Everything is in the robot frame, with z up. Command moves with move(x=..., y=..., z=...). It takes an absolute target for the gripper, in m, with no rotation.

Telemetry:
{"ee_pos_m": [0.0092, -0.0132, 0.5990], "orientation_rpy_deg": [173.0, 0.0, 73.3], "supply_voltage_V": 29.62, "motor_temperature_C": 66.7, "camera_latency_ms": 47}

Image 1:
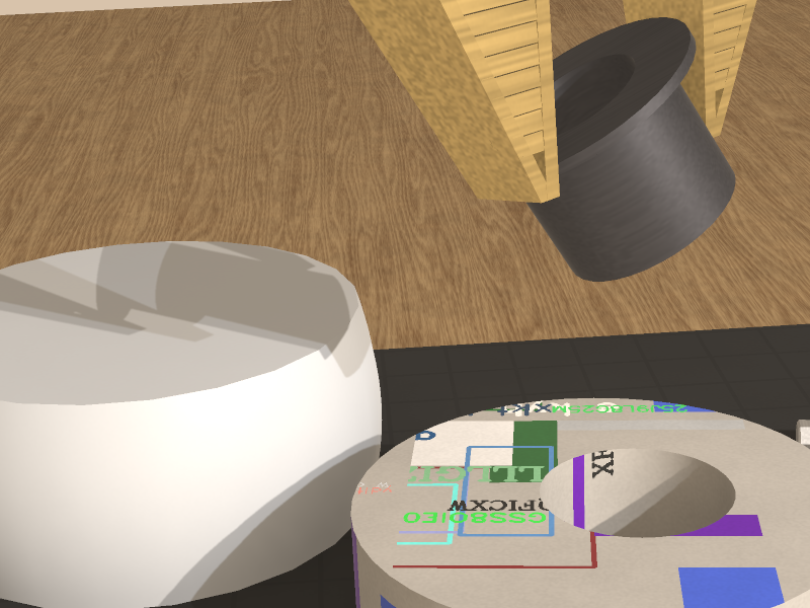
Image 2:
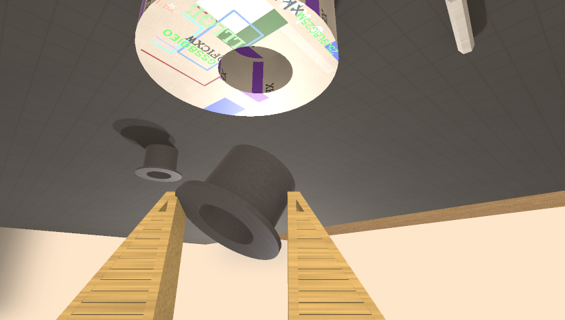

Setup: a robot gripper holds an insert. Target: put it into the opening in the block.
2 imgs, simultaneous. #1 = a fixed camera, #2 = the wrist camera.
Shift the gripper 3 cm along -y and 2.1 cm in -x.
move(x=-0.0118, y=-0.0432, z=0.5990)
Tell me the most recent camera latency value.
47 ms
